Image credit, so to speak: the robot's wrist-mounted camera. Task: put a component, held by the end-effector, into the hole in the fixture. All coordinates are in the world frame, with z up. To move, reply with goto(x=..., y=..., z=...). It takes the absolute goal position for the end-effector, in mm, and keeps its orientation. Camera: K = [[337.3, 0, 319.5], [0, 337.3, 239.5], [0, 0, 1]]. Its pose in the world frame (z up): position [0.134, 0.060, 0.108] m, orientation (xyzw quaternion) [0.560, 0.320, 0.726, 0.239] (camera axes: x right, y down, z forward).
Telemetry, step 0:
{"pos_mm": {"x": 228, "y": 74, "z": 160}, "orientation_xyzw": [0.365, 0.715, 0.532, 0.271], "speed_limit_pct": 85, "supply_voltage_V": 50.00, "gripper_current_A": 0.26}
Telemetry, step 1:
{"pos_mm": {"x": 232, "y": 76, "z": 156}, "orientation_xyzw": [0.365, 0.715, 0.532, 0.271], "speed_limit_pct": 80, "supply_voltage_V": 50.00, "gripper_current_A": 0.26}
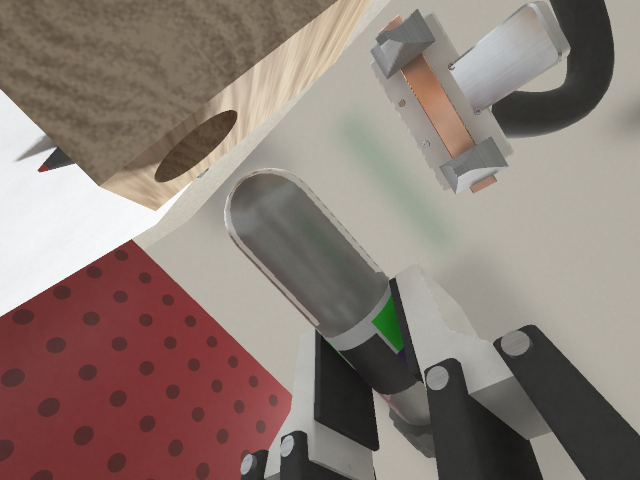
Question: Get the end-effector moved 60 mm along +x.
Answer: goto(x=292, y=76, z=156)

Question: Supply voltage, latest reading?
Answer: 50.00 V

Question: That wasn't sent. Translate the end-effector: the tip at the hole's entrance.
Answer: goto(x=232, y=74, z=143)
